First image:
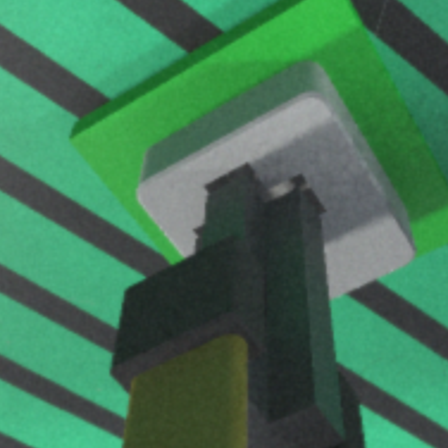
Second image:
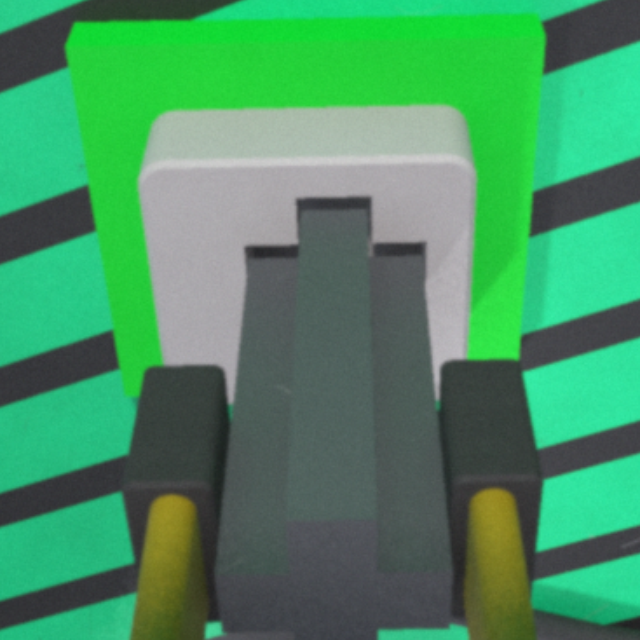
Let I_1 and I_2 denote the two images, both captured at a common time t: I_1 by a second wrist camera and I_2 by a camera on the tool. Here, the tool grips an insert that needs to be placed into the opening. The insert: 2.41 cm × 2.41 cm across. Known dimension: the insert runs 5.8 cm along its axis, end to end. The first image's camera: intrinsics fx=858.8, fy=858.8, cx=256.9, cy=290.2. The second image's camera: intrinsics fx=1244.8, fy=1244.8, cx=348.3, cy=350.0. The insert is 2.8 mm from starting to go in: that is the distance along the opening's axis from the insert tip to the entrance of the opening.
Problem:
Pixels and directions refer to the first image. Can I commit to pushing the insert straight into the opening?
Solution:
Yes. It's lined up and straight, so guide it straight in.
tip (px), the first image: (257, 229)
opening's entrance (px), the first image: (258, 220)
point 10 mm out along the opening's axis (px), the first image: (259, 249)
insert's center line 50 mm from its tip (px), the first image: (258, 412)
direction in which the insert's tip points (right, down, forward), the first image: [0.00, -0.62, 0.78]
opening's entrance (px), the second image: (336, 274)
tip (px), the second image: (336, 283)
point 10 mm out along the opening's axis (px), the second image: (336, 316)
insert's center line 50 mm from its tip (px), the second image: (335, 545)
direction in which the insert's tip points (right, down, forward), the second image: [-0.01, -0.61, 0.79]
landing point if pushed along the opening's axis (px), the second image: (336, 272)
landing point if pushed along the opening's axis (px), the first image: (257, 221)
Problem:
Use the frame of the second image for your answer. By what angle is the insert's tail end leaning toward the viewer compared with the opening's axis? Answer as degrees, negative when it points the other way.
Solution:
1
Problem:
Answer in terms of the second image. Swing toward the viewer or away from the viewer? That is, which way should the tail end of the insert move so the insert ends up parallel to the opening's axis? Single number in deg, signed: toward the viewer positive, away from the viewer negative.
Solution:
-1
